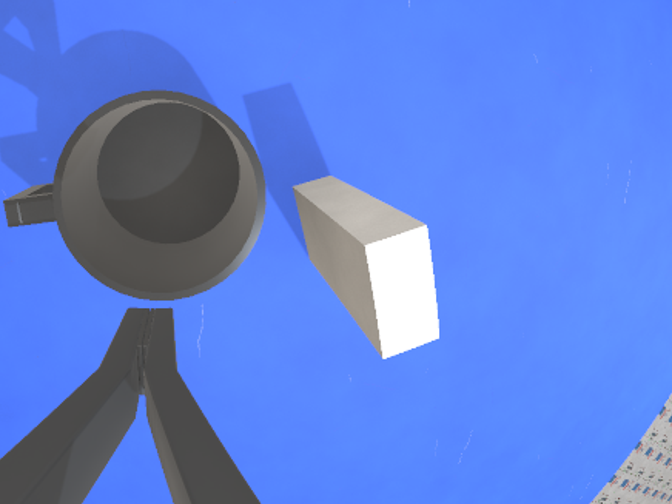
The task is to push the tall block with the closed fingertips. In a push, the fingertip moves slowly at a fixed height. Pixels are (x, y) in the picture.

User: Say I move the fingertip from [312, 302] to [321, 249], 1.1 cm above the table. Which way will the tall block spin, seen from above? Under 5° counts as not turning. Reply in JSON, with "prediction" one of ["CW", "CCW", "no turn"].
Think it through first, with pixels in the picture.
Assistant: In the picture, it goes mostly up.
The center of mass is at [353, 247]. Projected to the push's height, it's at [325, 222].
The push's line passes through the center of mass.
Pushing up, through the center of mass, slides it with almost no turn.
Answer: {"prediction": "no turn"}
